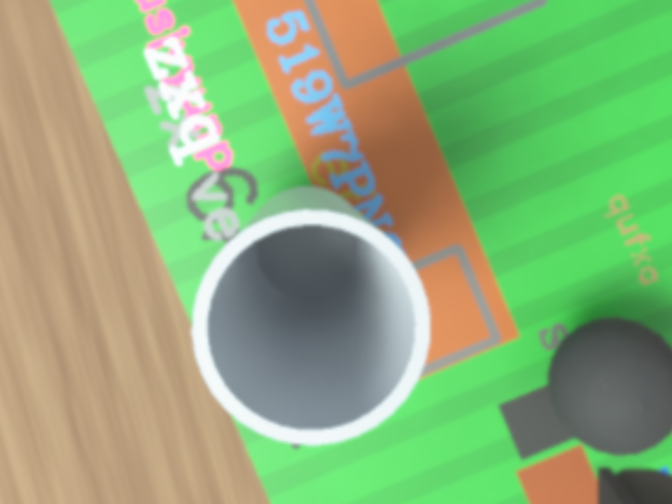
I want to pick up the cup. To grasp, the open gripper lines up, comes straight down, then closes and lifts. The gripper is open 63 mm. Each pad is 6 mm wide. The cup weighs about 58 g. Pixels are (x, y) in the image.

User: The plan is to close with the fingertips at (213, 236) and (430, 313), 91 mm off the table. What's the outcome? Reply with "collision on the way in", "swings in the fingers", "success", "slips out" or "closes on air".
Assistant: success
